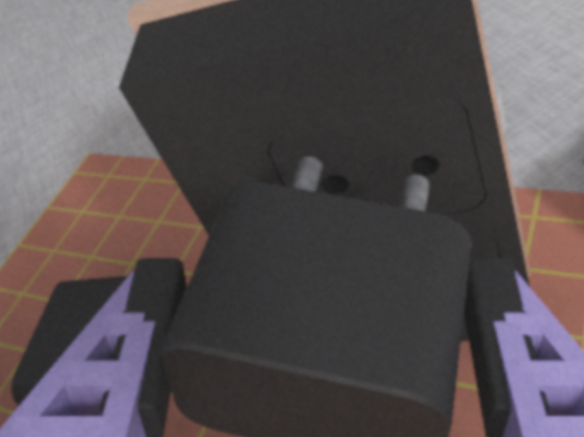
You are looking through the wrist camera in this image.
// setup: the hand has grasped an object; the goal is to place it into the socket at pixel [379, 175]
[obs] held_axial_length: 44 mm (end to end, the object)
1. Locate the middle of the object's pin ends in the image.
[363, 172]
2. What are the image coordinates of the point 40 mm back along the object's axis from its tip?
[308, 387]
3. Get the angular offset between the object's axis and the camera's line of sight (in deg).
49.7 degrees
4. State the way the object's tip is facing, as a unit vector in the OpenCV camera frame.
[0.23, -0.66, 0.71]
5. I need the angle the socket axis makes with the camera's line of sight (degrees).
45.7 degrees
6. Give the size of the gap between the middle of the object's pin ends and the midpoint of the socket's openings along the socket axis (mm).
14 mm
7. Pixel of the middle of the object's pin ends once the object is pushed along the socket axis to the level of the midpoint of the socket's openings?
[360, 118]
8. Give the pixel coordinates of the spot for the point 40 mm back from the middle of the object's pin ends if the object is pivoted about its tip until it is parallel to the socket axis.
[377, 384]
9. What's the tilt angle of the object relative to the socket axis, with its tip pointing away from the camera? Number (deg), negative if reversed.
-2.7
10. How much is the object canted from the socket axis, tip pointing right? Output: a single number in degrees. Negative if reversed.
13.7
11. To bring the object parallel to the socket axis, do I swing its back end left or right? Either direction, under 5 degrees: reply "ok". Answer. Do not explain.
Right
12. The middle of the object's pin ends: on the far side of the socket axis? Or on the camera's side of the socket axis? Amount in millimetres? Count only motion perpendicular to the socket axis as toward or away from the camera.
Camera's side, 16 mm
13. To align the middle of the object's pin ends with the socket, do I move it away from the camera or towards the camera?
Away
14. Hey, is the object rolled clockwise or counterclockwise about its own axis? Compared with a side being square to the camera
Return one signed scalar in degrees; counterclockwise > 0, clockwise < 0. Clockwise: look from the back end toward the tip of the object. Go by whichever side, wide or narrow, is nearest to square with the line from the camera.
7.8
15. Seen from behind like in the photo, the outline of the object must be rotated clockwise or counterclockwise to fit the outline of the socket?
counterclockwise
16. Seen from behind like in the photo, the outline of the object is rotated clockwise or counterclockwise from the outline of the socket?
clockwise
